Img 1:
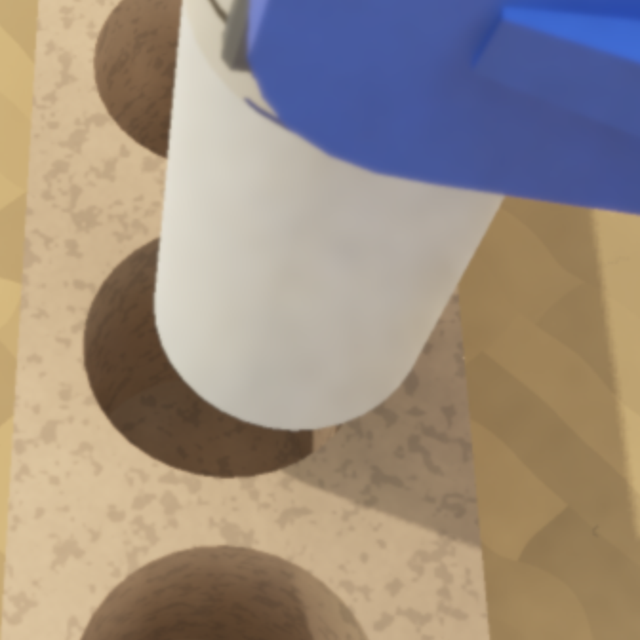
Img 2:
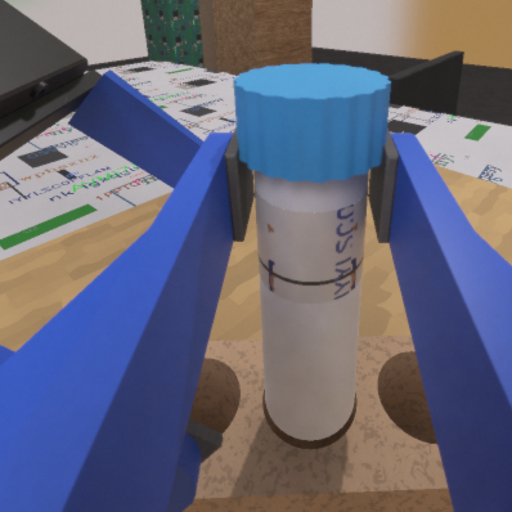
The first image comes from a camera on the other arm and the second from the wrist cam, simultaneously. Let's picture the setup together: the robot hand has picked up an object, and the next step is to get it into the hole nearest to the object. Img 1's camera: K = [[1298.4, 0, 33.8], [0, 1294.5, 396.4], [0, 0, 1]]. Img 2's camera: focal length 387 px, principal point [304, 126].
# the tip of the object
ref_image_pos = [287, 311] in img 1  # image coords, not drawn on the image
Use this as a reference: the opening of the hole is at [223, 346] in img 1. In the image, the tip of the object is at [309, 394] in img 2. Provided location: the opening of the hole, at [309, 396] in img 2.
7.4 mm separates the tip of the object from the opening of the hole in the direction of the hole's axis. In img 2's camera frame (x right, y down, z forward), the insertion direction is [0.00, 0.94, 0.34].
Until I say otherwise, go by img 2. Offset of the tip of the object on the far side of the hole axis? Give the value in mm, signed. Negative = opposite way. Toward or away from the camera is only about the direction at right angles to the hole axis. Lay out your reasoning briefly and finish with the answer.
Img 2: lower end at [309, 394], hole at [309, 396]
Img 1: lower end at [287, 311], hole at [223, 346]
Let g be the gap along the axis, d the offset away from img 2's camera, and s the offset to the right in img 2
s ≈ 0.0 mm
In img 2 it looks 0.5 mm out along the axis: 0.58 g + 0.82 d = 0.5
In img 1 it looks 4.6 mm across the axis (right is positive): -0.99 d - 0.15 s = 4.6
Solving: g = 7.4 mm, d = -4.6 mm
Final answer: -4.6
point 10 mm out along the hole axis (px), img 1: [234, 294]
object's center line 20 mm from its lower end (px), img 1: [326, 181]
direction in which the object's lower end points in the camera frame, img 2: [0.00, 0.94, 0.34]
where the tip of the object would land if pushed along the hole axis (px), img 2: [309, 414]
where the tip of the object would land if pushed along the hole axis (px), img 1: [275, 349]
